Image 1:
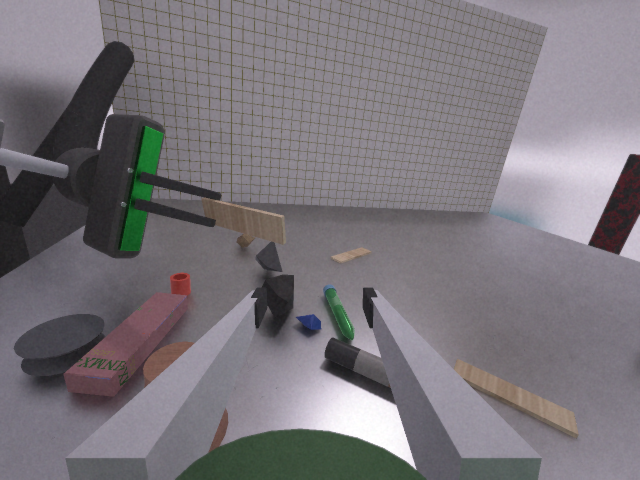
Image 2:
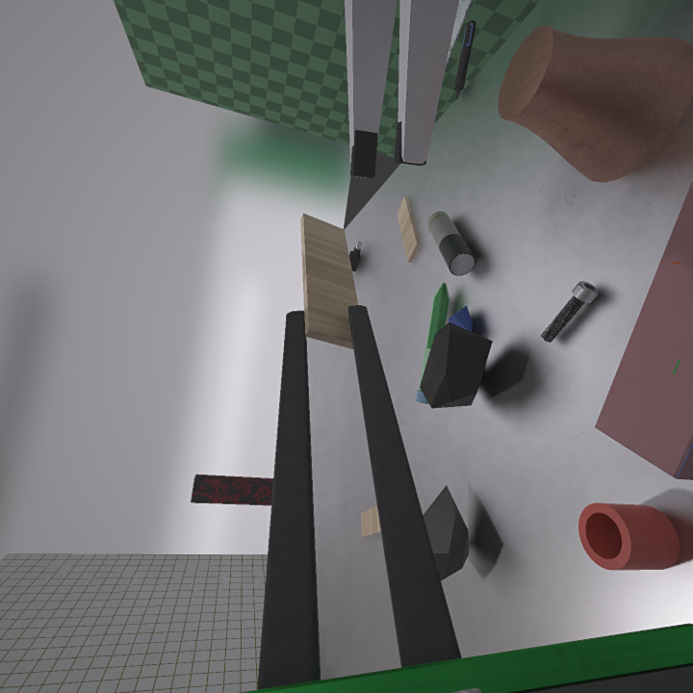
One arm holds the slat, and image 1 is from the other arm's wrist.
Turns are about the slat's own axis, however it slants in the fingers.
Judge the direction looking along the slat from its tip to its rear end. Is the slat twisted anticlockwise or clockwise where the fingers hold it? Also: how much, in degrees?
anticlockwise, 28.1°
